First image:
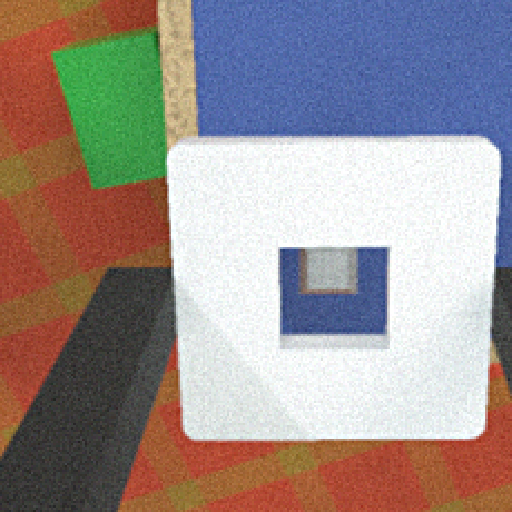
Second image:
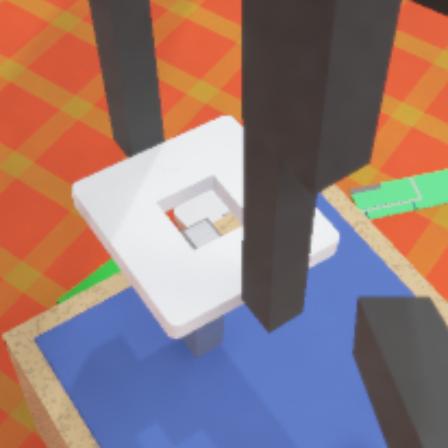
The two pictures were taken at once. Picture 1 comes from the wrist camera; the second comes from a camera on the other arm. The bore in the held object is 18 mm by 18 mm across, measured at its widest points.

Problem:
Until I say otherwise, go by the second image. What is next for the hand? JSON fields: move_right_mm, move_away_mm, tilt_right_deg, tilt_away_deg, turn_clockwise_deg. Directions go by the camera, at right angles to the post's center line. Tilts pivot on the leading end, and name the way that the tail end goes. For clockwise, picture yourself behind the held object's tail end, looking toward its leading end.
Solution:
{"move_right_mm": -0.1, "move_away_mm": 1.0, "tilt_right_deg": -3, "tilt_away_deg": -1, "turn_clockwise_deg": 0}
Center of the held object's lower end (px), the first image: [333, 285]
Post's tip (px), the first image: [328, 270]
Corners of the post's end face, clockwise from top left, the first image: [308, 252], [348, 252], [348, 289], [308, 288]
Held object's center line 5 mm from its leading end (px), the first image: [334, 297]
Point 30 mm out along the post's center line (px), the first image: [327, 356]
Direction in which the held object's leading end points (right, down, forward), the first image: [-0.01, -0.29, 0.96]
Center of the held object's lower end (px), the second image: [202, 225]
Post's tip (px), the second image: [202, 234]
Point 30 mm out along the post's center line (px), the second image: [202, 160]
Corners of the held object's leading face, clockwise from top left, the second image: [70, 200], [227, 128], [339, 252], [172, 342]
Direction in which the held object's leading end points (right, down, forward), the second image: [-0.03, 0.59, 0.81]
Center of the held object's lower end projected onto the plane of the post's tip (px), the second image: [202, 237]
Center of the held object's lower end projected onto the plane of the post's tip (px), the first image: [333, 273]
